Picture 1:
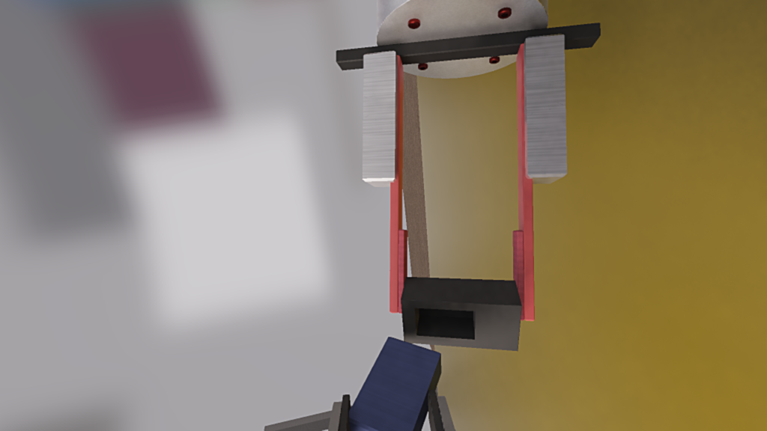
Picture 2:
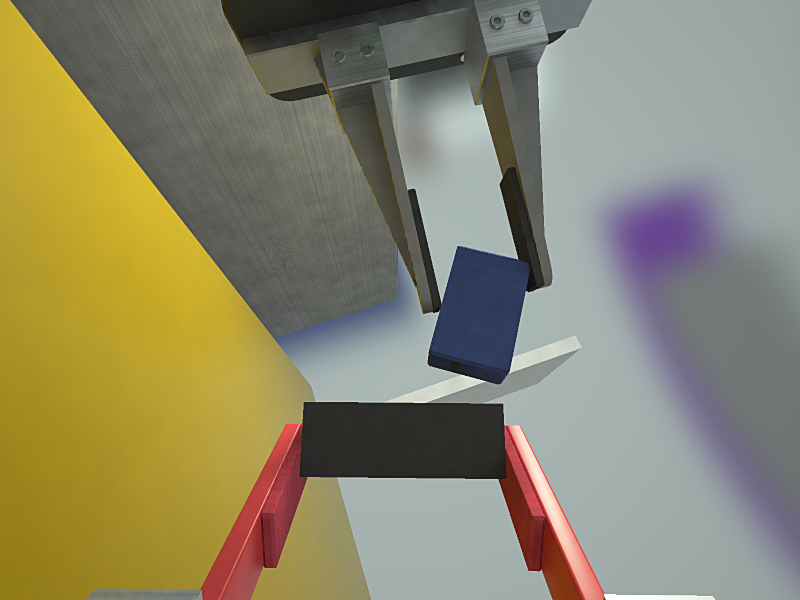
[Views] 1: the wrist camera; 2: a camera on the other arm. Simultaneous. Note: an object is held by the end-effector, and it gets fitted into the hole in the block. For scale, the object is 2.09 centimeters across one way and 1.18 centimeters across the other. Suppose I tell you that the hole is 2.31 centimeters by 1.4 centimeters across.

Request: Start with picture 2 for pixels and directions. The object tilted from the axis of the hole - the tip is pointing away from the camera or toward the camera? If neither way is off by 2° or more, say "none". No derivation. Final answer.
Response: toward
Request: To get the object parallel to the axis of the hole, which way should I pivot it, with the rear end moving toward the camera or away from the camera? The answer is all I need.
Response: toward
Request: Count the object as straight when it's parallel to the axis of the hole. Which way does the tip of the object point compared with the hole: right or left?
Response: Left
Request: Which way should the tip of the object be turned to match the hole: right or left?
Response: Right
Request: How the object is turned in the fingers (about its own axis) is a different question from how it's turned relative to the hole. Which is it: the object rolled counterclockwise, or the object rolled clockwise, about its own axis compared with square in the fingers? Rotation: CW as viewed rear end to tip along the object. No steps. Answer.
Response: counterclockwise
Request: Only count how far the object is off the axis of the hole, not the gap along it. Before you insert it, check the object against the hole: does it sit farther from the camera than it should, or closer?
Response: Farther
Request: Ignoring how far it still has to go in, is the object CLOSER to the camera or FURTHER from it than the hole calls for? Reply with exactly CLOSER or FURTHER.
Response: FURTHER
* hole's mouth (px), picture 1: (444, 323)
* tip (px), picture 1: (415, 352)
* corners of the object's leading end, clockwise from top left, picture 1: (391, 336), (439, 352), (440, 369), (393, 353)
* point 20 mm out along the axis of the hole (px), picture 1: (443, 364)
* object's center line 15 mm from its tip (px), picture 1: (400, 388)
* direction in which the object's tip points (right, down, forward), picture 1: [0.42, -0.53, 0.73]
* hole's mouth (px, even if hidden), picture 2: (425, 404)
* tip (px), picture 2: (465, 370)
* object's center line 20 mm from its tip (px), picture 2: (481, 303)
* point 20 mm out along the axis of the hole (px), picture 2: (425, 325)
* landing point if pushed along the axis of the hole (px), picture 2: (466, 406)
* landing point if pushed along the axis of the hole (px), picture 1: (417, 335)
